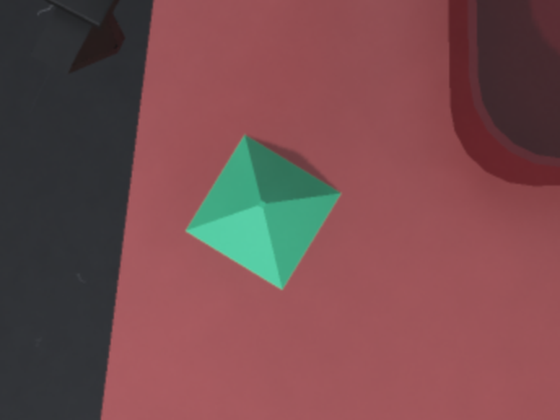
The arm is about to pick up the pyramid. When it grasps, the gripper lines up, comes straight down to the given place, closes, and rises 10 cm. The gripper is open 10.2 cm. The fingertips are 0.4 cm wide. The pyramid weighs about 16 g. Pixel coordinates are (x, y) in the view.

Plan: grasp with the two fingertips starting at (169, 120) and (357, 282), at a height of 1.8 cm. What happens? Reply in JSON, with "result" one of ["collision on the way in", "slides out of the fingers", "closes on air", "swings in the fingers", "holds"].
{"result": "slides out of the fingers"}
